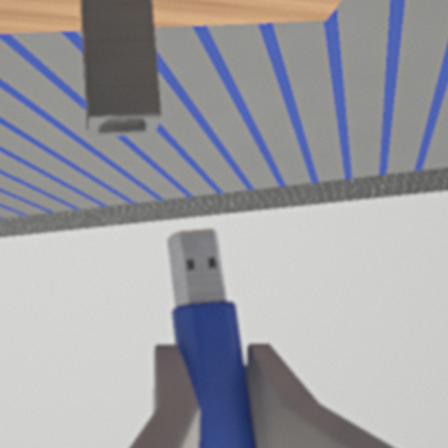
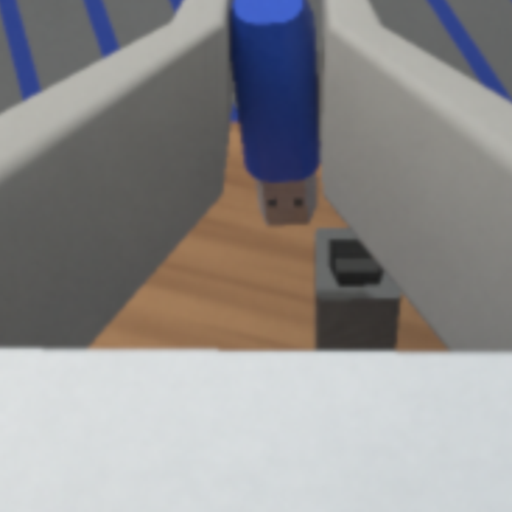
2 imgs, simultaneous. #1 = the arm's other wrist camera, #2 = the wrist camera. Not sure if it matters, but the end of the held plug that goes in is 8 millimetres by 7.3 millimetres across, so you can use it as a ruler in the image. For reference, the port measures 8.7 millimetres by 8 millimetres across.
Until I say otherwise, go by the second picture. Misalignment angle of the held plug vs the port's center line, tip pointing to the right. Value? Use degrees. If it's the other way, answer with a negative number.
2
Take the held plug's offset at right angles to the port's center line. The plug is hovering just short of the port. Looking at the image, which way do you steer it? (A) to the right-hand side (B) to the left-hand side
A
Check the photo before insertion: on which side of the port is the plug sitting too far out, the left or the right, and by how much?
The left, 10.1 mm
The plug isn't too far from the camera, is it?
No, it isn't.
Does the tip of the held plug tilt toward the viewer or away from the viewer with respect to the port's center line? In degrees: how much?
1° away
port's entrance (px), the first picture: (123, 126)
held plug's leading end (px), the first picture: (192, 232)
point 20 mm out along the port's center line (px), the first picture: (130, 237)
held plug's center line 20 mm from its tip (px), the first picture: (209, 355)
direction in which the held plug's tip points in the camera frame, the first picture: [-0.09, -0.96, 0.26]
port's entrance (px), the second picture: (357, 262)
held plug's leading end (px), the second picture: (288, 202)
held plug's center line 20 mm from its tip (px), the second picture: (279, 112)
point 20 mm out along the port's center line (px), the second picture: (361, 183)
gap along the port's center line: 20.1 mm
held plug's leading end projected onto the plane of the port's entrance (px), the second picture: (289, 281)
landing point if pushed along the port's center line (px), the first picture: (183, 118)
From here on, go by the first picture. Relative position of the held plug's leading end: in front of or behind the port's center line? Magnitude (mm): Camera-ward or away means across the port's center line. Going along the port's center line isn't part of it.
1.7 mm in front
